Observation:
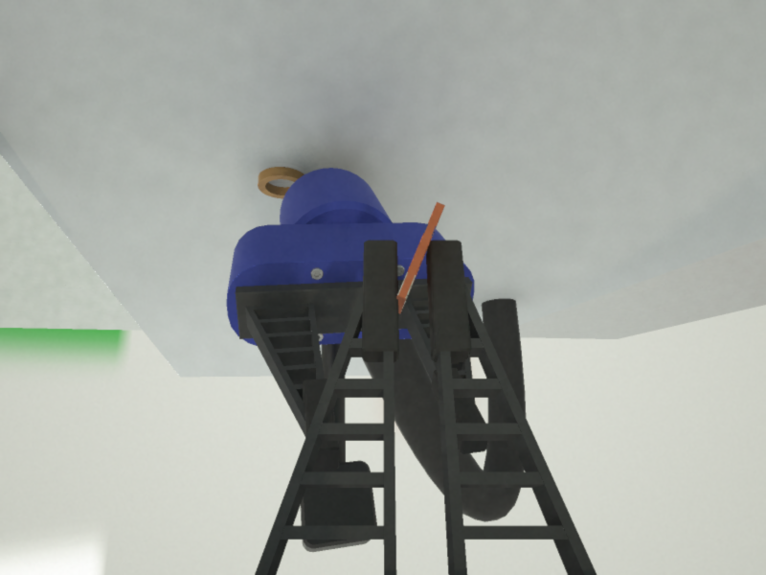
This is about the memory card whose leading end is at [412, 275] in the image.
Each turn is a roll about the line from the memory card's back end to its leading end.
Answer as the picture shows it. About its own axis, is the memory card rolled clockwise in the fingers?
Yes
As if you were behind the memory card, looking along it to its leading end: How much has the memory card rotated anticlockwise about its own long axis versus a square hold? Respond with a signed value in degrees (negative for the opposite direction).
-23
